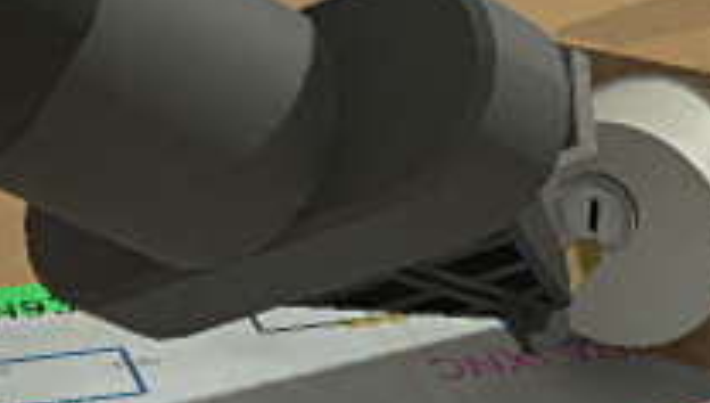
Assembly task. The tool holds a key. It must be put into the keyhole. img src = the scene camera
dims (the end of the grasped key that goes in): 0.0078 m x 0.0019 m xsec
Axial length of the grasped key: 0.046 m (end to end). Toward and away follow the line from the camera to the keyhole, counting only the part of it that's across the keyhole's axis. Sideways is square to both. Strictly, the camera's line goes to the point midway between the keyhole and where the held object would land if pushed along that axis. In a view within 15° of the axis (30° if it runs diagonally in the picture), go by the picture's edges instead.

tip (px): (595, 241)
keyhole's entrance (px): (594, 215)
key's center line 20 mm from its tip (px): (561, 275)
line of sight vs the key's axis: 31°
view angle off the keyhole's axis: 31°
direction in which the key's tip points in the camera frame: [0.55, -0.31, 0.77]
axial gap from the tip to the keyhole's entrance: 9.2 mm
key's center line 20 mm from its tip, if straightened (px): (561, 276)
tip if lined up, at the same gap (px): (578, 230)
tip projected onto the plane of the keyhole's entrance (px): (610, 225)

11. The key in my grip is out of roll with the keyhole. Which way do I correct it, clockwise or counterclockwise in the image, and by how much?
Clockwise, by 31°.

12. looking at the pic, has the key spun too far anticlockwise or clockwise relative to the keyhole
anticlockwise

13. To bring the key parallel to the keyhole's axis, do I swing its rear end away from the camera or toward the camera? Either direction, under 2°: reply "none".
none

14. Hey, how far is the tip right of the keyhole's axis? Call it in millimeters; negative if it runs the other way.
4.1
